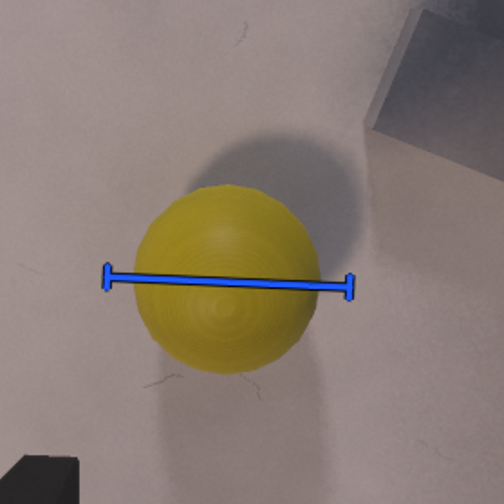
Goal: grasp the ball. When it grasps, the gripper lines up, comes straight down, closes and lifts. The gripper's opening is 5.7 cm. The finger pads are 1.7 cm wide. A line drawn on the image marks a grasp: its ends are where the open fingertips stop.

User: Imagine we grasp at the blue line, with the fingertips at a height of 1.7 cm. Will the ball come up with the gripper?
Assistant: Yes
